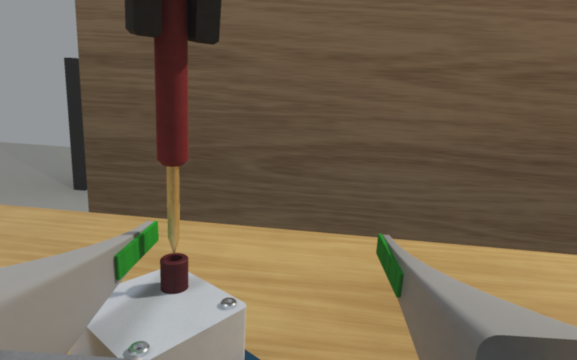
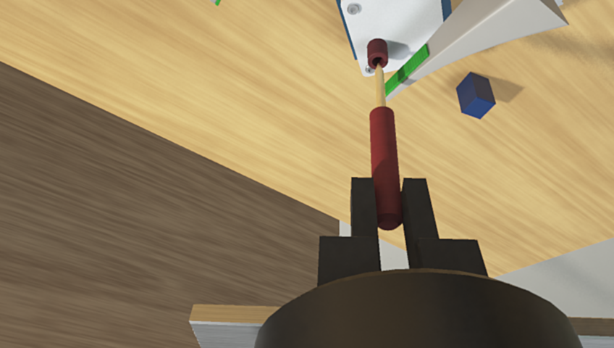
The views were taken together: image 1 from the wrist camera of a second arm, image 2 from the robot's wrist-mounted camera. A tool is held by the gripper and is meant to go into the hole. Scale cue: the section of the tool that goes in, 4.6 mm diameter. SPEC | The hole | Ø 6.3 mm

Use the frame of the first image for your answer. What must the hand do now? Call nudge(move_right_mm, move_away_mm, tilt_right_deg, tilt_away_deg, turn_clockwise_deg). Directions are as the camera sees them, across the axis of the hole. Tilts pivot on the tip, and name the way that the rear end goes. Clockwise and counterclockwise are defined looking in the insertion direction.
nudge(0.1, 0.6, 0, 0, 0)
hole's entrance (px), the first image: (174, 258)
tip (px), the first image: (174, 253)
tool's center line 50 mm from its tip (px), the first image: (172, 127)
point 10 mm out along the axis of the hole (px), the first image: (173, 234)
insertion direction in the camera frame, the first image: [-0.05, 0.98, 0.21]
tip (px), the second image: (378, 63)
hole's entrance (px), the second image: (378, 61)
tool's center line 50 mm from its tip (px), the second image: (382, 134)
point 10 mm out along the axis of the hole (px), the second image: (378, 74)
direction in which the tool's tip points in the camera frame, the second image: [0.07, -0.79, 0.61]
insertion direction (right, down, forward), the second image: [0.07, -0.79, 0.61]
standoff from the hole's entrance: 2 mm
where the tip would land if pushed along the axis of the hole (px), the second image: (378, 60)
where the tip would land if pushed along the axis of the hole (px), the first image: (174, 258)
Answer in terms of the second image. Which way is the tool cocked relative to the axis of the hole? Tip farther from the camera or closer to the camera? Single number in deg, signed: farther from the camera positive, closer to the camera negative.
0
